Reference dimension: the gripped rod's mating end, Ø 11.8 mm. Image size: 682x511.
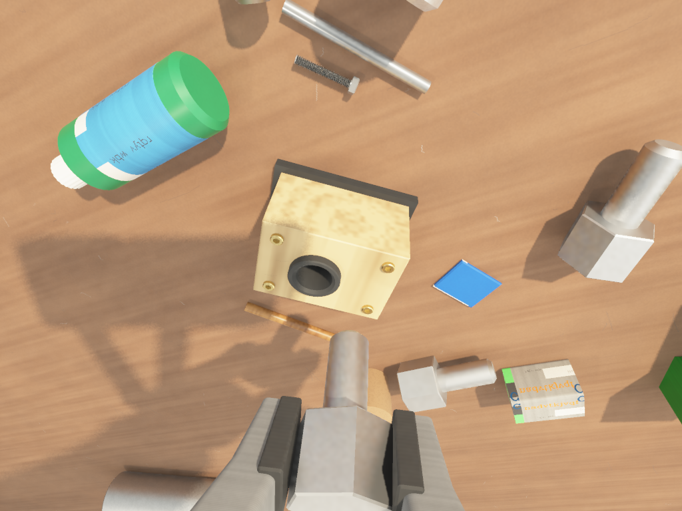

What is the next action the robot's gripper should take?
Tilt the gripped rod's tail end 2 degrees to the left, pivoting on its leading end. Shift the gripped rod 14.4 mm to the left and 1.1 mm toward the viewer. Then guide it straight in.

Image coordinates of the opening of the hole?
[313, 280]

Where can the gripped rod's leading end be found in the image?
[349, 337]

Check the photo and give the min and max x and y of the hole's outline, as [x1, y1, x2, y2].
[295, 267, 331, 292]

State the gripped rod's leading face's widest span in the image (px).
27

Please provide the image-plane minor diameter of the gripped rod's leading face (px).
15

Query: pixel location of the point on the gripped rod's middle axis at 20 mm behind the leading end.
[345, 400]

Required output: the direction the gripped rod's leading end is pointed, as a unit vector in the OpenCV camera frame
[0.07, -0.70, 0.72]

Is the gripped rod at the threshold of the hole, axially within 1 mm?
No

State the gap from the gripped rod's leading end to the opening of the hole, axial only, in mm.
19.7

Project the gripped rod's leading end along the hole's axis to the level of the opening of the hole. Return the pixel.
[354, 289]

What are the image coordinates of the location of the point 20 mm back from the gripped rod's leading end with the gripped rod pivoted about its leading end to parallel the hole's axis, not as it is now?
[342, 400]
